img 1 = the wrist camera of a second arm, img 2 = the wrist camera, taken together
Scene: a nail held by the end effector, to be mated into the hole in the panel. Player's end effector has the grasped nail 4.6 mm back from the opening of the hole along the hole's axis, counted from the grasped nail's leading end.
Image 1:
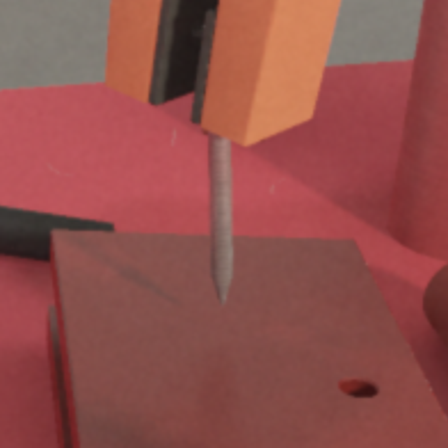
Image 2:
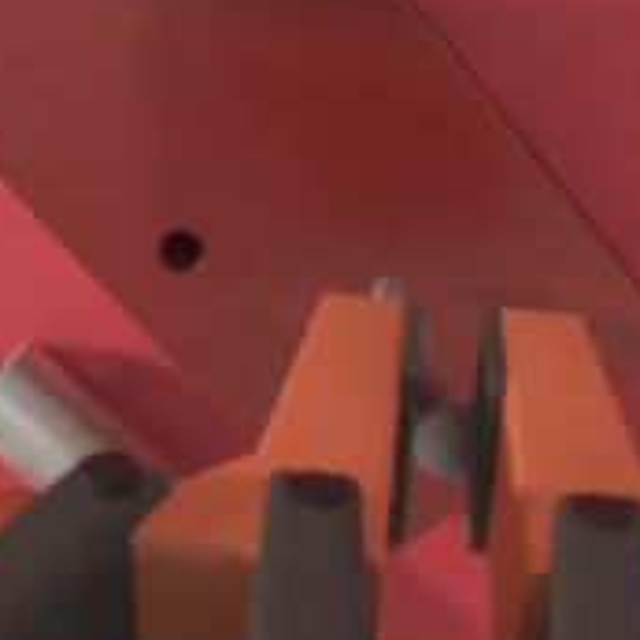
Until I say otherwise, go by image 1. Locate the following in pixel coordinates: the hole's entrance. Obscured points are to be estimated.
(358,387)
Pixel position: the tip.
(222,304)
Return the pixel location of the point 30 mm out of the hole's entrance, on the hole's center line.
(385,220)
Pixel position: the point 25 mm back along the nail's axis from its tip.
(219,163)
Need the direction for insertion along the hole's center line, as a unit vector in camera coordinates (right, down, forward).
[-0.14, 0.87, 0.46]
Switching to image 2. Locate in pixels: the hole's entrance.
(181,252)
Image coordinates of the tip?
(380,276)
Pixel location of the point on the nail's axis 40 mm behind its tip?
(438,408)
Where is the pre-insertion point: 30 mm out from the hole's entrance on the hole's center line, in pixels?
(144,334)
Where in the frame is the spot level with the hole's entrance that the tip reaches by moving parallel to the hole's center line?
(380,265)
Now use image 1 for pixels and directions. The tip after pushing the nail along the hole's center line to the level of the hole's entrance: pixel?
(219,328)
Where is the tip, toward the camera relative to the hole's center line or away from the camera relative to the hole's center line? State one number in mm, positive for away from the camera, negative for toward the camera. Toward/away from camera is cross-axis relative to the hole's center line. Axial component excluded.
13.9
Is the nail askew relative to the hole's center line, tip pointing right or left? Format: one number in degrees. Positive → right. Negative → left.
6.9
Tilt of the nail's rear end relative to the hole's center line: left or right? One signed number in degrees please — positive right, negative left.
-6.9
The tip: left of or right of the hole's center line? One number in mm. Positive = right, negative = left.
-24.4
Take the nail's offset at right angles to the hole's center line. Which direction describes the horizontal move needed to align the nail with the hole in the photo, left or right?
Right
